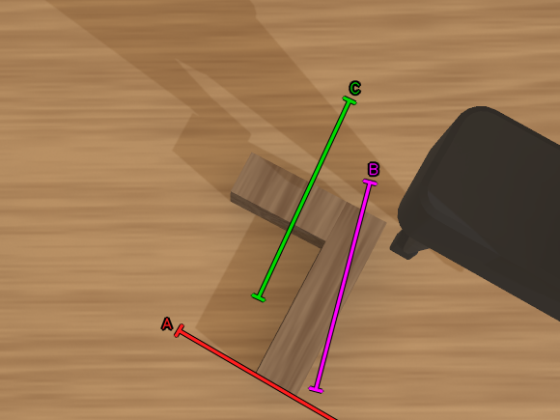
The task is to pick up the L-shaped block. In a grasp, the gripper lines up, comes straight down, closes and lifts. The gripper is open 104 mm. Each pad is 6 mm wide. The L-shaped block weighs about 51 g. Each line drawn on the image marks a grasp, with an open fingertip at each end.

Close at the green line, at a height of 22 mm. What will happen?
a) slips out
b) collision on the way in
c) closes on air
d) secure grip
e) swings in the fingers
d
